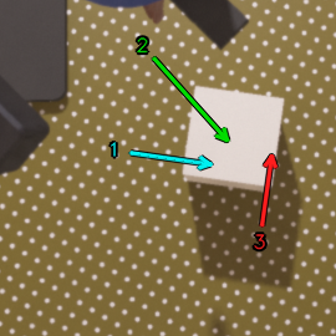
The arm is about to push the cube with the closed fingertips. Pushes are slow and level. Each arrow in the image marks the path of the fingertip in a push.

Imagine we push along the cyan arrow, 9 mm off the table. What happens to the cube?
It slides, and turns counterclockwise by about 20° (seen from above).
